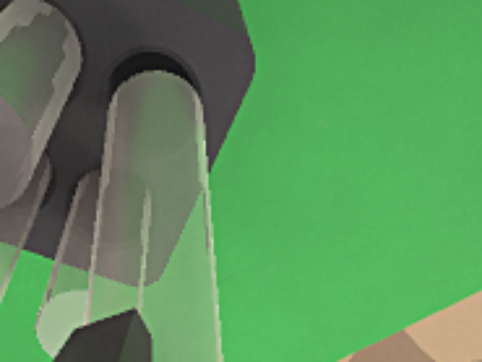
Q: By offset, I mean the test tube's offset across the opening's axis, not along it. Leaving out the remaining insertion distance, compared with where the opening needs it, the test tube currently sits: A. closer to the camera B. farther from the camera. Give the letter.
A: A
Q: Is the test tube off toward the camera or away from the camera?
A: toward the camera
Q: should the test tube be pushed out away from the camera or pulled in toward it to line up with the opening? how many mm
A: pushed out away from the camera, 1.4 mm
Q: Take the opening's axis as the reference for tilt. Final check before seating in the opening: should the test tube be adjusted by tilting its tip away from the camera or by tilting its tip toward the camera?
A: It should be adjusted by tilting its tip 9° away from the camera.
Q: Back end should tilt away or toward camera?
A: toward
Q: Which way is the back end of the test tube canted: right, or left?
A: It's canted right.
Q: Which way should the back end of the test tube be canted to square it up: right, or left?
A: It should be canted left.
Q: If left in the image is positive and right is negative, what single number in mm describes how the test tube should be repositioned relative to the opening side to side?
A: +2.3 mm
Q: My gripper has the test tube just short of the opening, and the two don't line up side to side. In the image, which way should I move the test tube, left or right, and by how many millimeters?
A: Left, 2.3 mm
